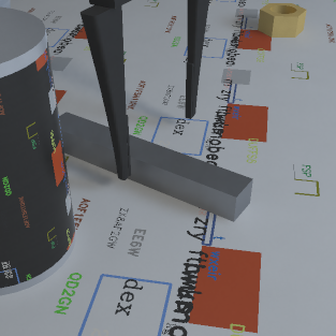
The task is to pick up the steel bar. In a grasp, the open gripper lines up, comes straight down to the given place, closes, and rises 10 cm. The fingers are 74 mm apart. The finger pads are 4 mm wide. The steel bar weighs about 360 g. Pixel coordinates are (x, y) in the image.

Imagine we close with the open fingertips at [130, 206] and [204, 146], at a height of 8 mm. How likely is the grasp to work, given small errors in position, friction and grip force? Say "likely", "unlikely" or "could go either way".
likely
